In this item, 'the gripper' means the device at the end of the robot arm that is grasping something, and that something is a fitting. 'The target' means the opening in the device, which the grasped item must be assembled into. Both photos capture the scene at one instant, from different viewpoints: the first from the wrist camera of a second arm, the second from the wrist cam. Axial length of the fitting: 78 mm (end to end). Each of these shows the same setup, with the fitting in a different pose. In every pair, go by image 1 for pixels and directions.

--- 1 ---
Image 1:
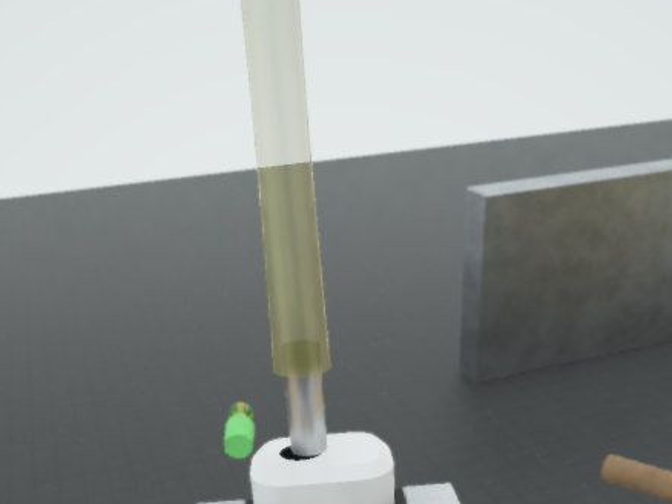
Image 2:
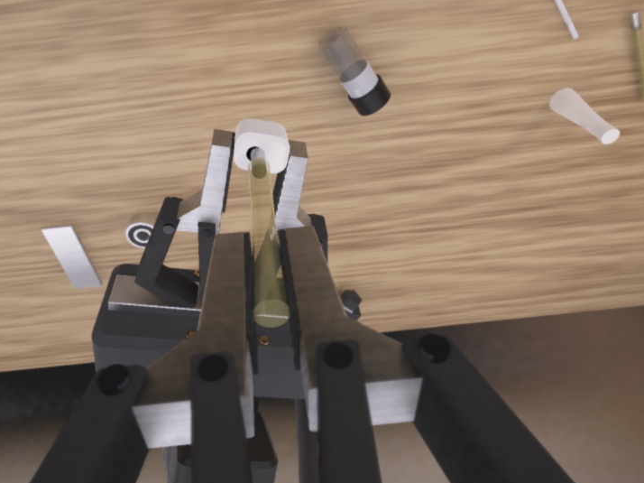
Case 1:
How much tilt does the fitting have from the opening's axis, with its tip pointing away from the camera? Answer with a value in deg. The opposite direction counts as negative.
0

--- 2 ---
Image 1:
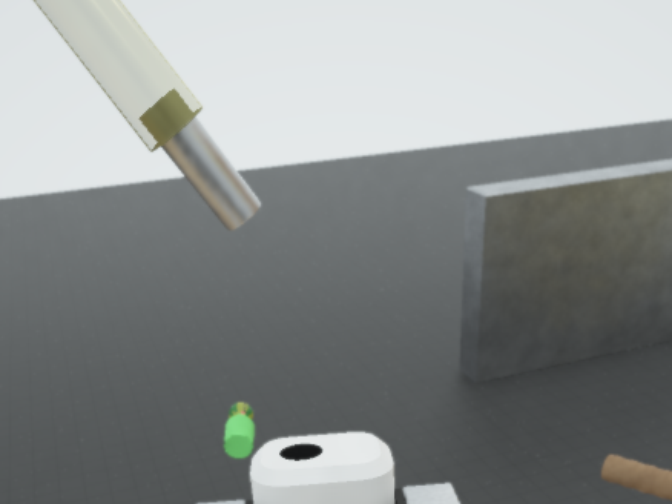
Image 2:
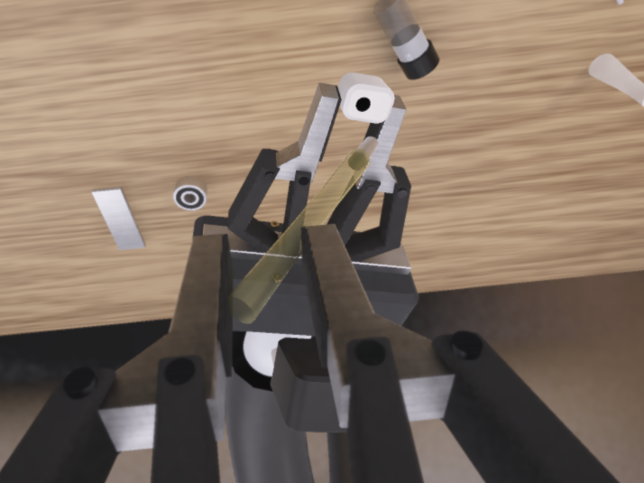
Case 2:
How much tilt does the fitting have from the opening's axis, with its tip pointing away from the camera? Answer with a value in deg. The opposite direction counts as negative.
10

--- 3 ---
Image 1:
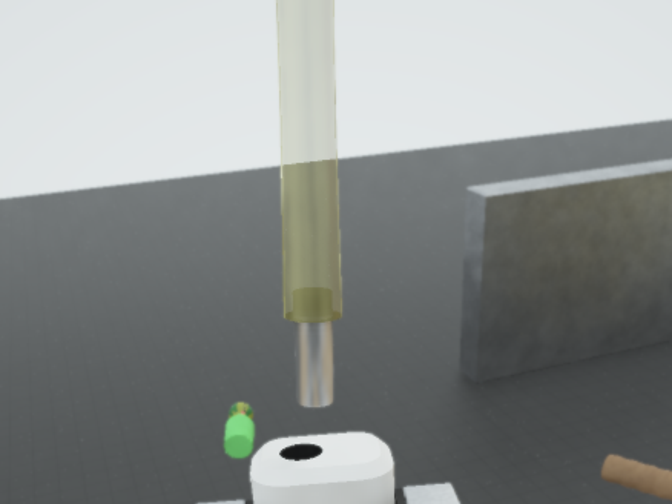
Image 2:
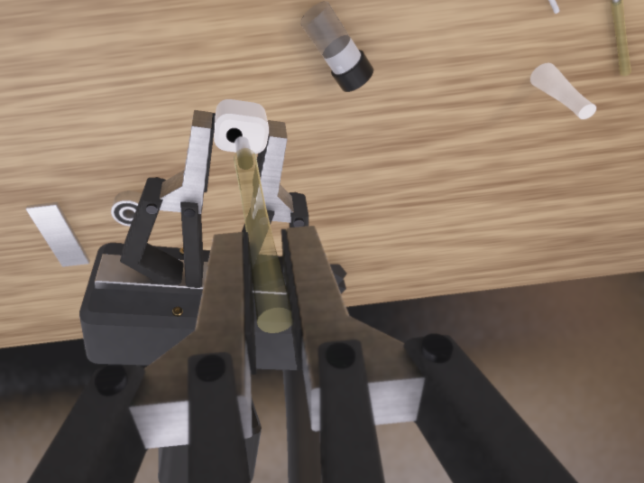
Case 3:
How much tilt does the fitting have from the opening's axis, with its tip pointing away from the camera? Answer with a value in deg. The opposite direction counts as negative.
1

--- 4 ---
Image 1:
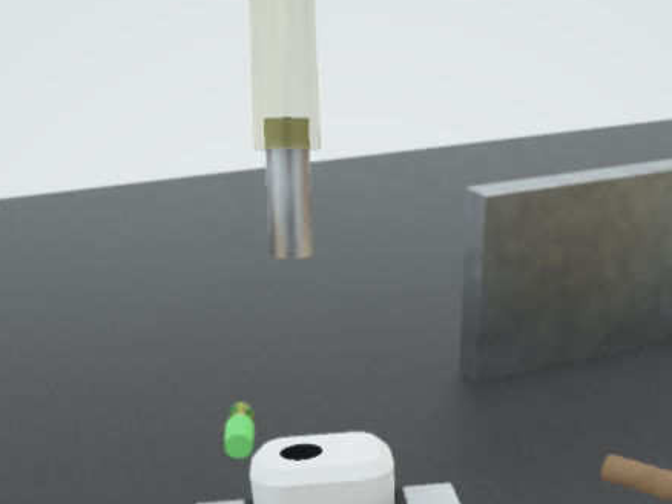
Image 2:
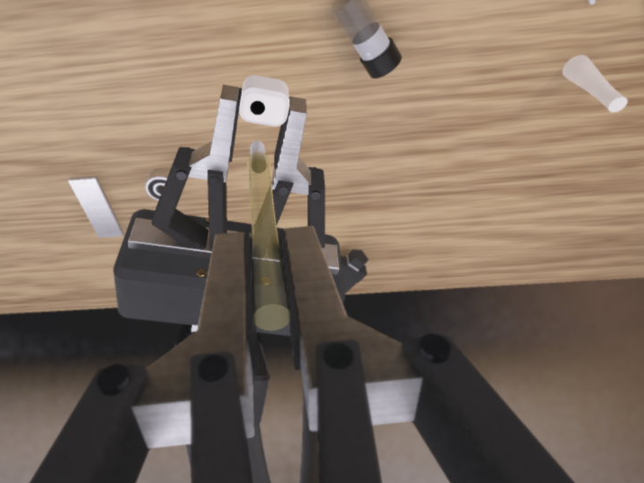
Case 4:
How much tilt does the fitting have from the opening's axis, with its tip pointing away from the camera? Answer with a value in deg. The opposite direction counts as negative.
-2

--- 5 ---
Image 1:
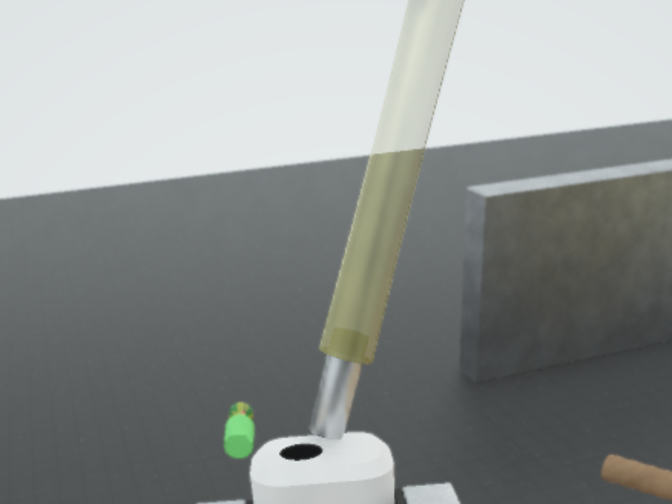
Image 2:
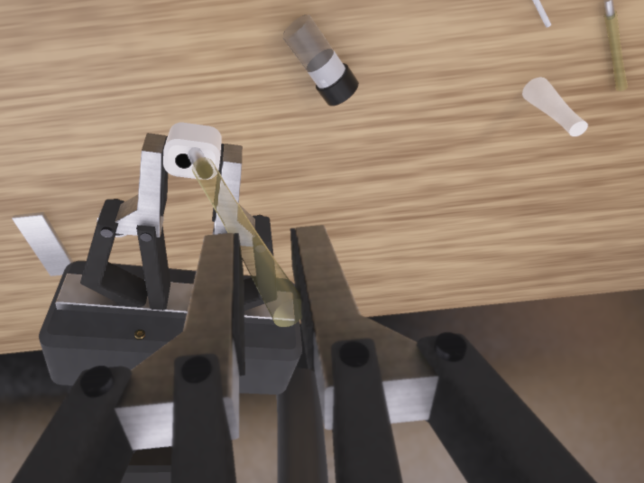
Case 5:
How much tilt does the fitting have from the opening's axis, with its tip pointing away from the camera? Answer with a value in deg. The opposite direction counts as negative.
-4
